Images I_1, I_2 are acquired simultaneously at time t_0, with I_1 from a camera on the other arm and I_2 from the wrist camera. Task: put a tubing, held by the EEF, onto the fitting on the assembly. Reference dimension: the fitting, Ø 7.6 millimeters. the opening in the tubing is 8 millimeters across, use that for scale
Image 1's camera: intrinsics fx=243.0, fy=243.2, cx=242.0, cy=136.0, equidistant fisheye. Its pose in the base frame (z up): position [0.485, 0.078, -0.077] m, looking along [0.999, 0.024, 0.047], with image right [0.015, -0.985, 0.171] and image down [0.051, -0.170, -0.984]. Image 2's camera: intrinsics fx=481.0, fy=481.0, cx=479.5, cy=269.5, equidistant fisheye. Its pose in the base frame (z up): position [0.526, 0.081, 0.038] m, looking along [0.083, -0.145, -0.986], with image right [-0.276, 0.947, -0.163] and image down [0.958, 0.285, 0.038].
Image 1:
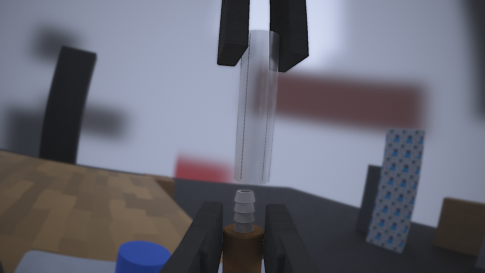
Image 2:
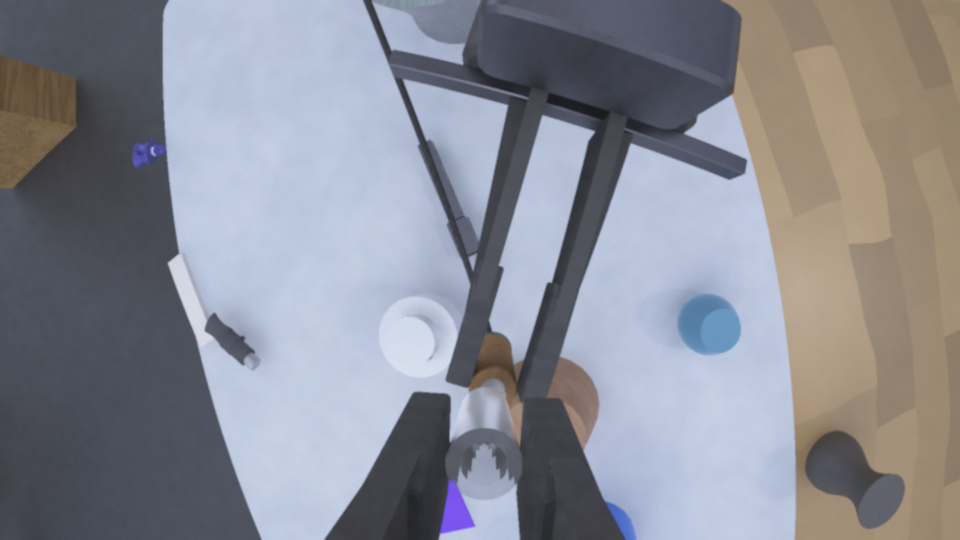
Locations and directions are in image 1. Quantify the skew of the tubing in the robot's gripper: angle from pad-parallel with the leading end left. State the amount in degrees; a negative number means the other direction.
-1

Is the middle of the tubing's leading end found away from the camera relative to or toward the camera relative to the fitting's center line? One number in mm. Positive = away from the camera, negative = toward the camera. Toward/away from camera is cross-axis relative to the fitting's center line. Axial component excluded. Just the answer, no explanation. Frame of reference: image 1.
0

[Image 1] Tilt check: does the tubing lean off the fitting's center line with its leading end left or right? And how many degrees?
left, 2°

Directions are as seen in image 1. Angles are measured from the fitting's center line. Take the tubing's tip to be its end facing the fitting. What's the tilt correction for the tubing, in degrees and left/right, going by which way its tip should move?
2° right

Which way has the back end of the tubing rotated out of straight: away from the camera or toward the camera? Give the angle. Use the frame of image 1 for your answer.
Toward the camera, 9°

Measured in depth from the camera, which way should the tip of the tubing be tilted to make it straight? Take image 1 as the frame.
Toward the camera

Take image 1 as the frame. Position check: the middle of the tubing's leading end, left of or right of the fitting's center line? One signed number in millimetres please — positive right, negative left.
2

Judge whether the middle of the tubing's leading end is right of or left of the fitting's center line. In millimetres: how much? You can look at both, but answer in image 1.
right, 2 mm

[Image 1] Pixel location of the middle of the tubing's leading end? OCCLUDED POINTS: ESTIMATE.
(251, 179)

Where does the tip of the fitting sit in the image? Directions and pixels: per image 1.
(245, 191)

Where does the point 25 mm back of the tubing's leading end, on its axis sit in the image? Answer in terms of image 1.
(256, 110)

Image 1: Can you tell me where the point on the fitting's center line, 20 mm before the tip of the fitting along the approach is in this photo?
(247, 136)

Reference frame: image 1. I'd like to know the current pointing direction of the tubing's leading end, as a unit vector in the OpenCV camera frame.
[-0.06, 0.99, 0.13]

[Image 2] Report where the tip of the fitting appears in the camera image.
(492, 405)

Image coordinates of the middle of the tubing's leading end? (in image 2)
(484, 410)

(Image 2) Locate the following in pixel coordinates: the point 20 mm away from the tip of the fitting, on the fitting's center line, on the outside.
(492, 432)

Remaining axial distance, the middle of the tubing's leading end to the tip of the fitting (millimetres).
4 mm

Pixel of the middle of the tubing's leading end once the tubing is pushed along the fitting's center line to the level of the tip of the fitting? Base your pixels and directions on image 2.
(485, 405)

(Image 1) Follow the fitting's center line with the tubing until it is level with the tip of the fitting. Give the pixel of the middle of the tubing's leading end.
(250, 191)

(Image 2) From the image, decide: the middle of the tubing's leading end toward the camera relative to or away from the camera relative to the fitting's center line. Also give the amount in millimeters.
0 mm
